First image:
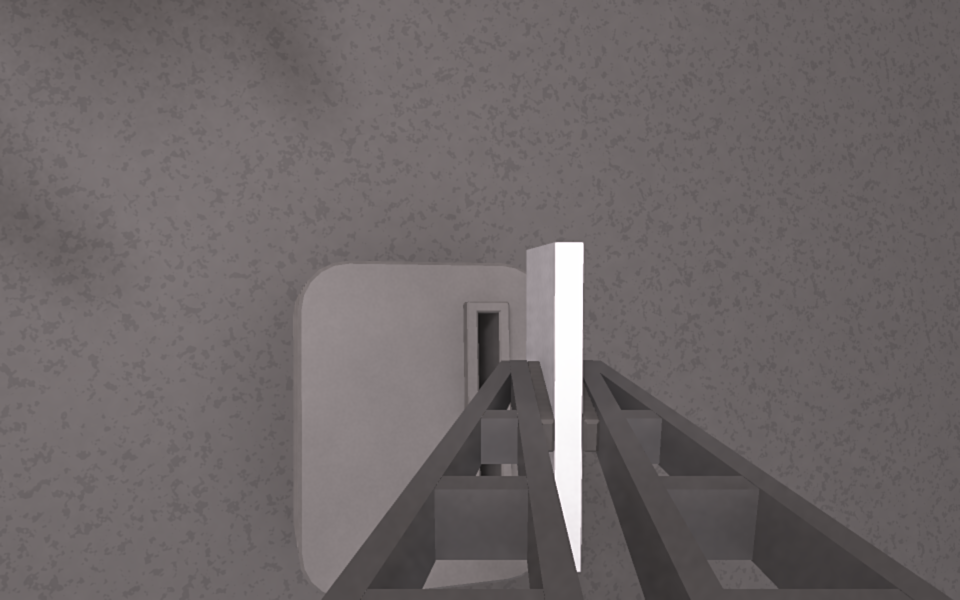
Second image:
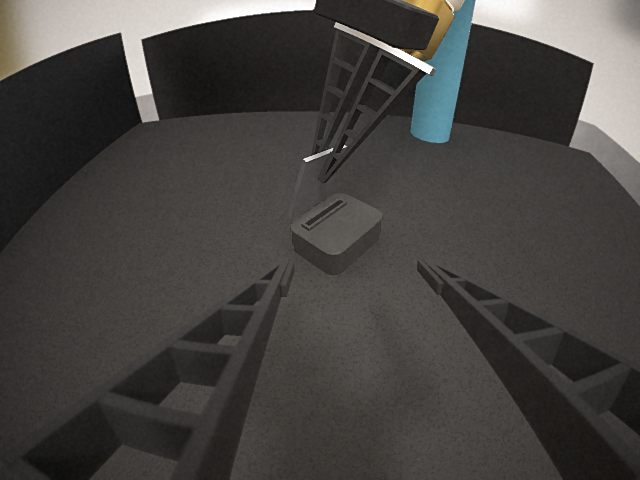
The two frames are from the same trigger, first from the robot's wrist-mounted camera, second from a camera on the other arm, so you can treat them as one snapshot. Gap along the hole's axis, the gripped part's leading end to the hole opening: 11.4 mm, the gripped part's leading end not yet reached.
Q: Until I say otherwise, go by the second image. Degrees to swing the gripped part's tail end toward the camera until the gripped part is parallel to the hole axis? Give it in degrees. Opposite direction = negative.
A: -8
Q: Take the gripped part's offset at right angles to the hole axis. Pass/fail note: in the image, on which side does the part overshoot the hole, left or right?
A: Left
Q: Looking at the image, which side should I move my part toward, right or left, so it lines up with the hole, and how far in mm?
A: Right, 16.4 mm
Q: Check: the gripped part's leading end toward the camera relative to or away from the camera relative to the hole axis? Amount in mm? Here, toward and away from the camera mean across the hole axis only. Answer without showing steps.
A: toward, 5.1 mm
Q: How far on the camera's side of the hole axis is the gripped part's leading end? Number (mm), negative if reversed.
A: 5.1
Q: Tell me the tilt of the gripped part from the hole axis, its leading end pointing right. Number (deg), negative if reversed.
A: -16
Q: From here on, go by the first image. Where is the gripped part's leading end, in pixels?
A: [534, 353]
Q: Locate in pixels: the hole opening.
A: [490, 414]
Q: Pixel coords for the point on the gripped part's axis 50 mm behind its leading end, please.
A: [557, 391]
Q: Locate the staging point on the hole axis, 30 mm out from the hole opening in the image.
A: [533, 428]
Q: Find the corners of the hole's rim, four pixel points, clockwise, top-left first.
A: [478, 312], [499, 312], [502, 516], [481, 518]
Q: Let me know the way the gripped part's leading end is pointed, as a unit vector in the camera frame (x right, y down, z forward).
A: [0.00, -0.05, 1.00]
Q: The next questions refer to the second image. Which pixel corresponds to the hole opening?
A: [325, 211]
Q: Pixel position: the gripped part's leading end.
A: [308, 206]
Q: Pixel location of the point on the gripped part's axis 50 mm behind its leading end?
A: [321, 166]
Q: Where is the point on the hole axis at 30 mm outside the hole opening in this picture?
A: [324, 186]
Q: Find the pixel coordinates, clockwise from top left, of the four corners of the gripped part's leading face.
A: [287, 215], [323, 196], [326, 198], [290, 218]
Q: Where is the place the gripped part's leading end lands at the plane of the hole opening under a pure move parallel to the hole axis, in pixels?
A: [308, 215]
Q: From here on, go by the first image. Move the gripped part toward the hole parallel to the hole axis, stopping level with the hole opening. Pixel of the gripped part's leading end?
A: [518, 353]
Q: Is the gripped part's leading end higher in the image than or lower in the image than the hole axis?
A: higher
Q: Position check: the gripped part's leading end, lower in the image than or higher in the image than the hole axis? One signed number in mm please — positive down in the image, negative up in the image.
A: -16.5
